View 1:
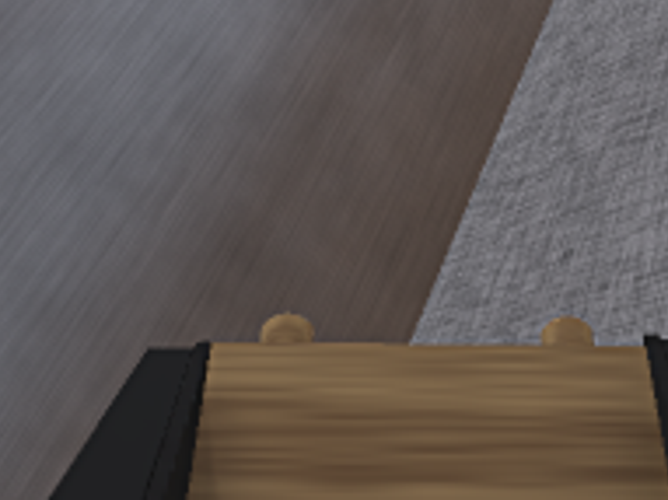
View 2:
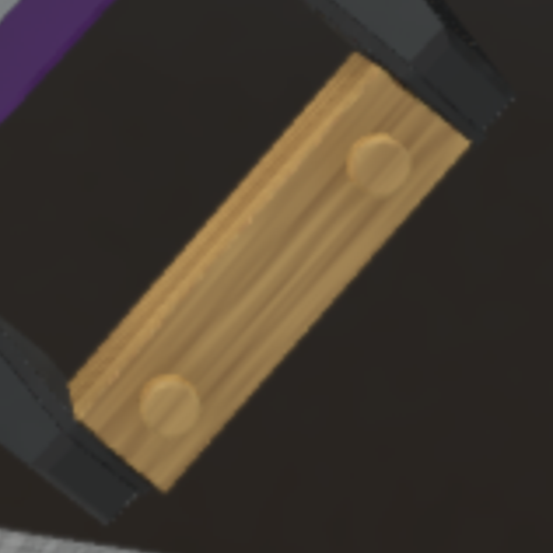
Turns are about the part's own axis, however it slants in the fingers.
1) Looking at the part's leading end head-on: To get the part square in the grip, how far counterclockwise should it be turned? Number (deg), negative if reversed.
-3

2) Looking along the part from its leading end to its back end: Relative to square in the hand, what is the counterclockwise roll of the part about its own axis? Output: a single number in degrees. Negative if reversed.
3

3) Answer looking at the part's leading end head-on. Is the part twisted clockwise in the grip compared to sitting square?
no

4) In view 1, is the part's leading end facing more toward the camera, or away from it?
away

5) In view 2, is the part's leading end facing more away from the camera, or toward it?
toward
